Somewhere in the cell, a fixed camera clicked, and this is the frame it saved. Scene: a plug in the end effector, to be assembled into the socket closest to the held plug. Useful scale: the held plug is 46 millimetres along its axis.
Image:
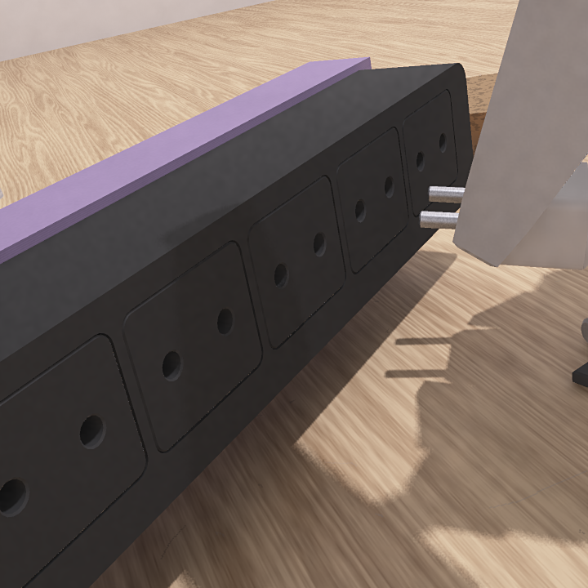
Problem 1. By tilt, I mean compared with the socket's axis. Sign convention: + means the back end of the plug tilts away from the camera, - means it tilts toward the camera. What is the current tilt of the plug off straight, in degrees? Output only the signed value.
+17
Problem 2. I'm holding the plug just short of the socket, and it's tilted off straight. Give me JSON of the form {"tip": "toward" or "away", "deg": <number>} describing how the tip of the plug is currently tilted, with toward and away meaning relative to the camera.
{"tip": "toward", "deg": 17}
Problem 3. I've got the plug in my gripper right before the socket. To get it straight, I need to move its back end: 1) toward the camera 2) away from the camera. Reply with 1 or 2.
1
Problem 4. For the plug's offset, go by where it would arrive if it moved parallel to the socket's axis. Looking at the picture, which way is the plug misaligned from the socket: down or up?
Down
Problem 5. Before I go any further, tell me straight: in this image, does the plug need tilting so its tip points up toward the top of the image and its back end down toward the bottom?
No
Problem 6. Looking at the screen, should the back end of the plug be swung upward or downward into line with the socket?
upward
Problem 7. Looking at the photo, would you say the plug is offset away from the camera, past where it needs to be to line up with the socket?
Yes
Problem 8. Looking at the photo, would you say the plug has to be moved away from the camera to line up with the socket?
No
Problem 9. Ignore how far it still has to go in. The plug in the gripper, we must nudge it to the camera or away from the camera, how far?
To the camera, 1.7 mm.
